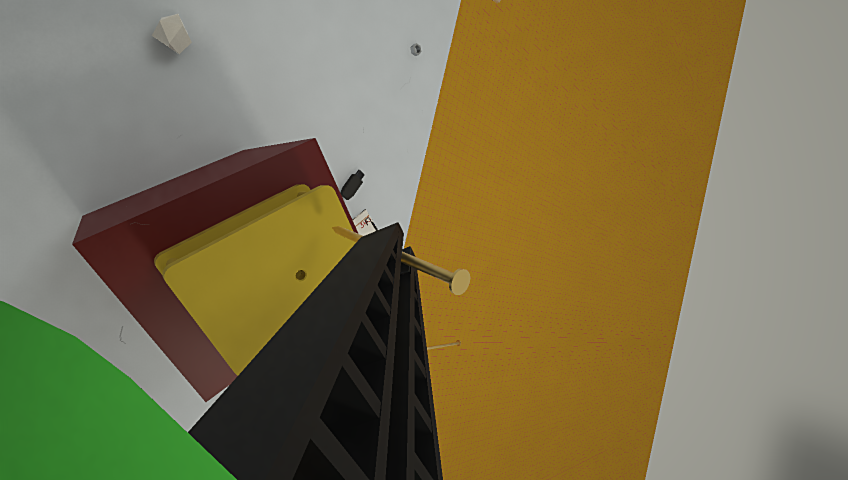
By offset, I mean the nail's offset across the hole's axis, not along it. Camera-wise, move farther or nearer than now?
Nearer
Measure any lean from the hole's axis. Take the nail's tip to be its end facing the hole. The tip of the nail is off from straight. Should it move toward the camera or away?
away
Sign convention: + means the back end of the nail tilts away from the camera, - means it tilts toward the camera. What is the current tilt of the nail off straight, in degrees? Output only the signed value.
+3
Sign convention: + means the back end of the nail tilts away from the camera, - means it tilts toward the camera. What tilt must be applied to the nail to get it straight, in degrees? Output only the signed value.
-3
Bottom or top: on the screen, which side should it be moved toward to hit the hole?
bottom
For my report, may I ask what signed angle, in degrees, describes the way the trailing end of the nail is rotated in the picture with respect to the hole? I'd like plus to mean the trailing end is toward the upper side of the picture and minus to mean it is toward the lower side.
-5°
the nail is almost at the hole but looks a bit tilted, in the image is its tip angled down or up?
its tip is angled up.
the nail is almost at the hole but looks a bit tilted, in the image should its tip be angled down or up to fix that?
its tip should be angled down.
